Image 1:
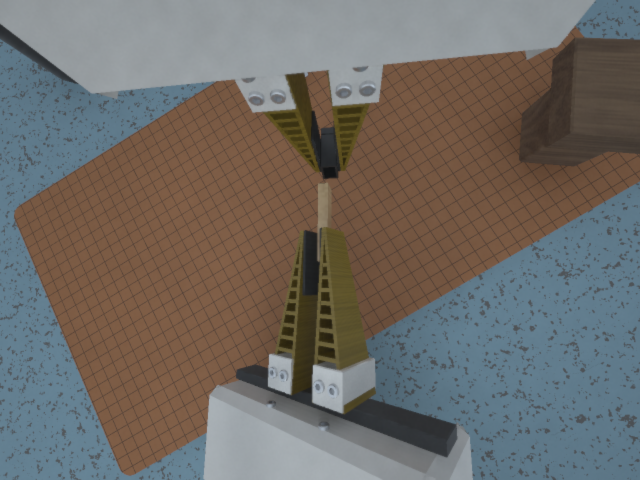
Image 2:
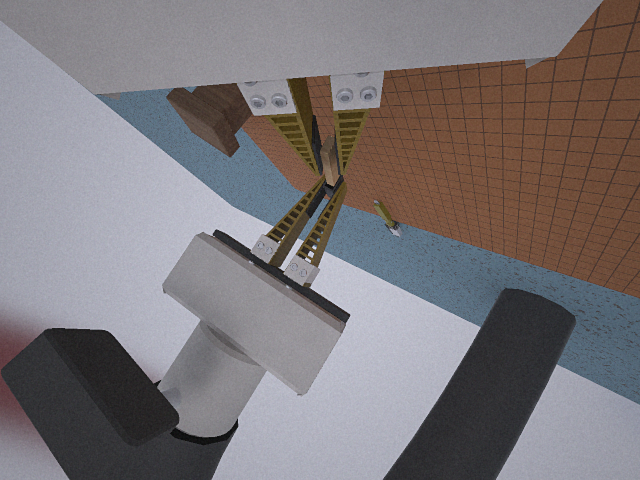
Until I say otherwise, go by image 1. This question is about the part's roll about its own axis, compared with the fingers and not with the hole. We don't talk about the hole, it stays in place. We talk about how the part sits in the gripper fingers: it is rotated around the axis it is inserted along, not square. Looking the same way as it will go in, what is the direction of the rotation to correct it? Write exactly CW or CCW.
CCW
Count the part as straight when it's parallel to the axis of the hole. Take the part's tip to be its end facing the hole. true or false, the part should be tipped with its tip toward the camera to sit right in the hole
false
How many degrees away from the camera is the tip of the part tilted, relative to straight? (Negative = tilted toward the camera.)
-5°
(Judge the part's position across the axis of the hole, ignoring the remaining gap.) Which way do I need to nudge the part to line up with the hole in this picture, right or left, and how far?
Right, 2.8 mm
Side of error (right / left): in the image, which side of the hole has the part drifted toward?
Left
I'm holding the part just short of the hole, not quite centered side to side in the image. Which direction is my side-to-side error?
Leftward.
